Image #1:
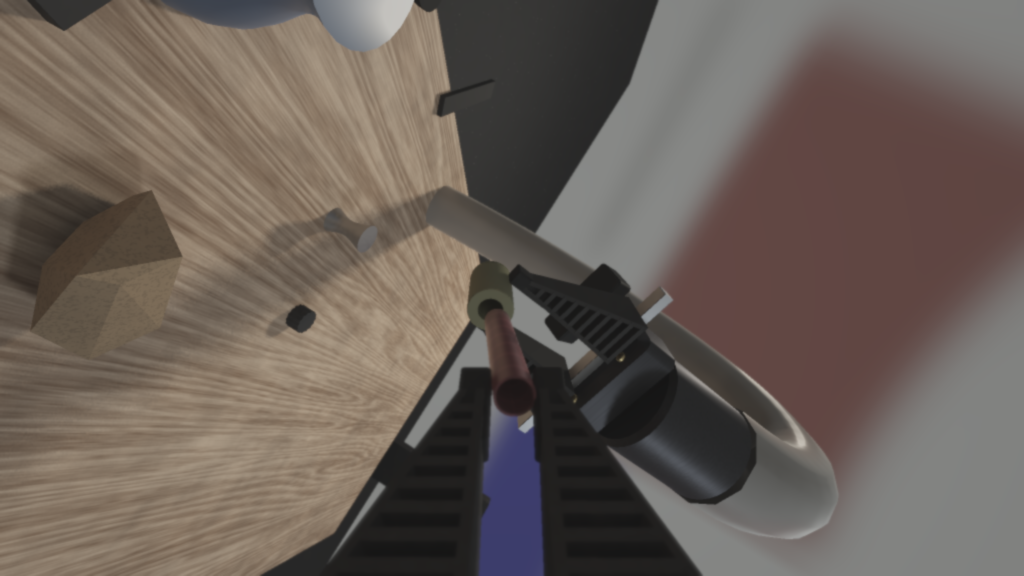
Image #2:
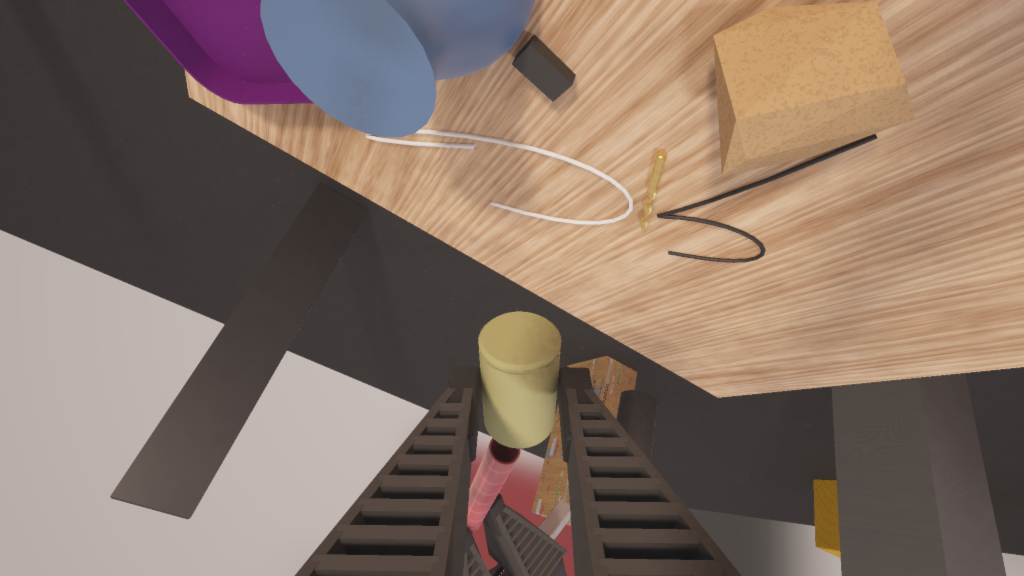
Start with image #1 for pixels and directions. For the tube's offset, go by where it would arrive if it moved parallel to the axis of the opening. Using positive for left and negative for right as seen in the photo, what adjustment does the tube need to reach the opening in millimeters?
+2.9 mm

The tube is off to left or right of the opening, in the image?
Right

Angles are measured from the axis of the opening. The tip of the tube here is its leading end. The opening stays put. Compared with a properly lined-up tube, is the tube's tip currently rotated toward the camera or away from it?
The tip is rotated 15° away from the camera.

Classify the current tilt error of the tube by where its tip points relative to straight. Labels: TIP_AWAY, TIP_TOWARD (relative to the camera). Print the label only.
TIP_AWAY

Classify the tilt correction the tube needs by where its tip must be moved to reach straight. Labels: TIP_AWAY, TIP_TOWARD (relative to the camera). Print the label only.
TIP_TOWARD

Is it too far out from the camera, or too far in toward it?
Too far in toward the camera, 3.5 mm.

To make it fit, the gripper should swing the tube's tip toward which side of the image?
Right
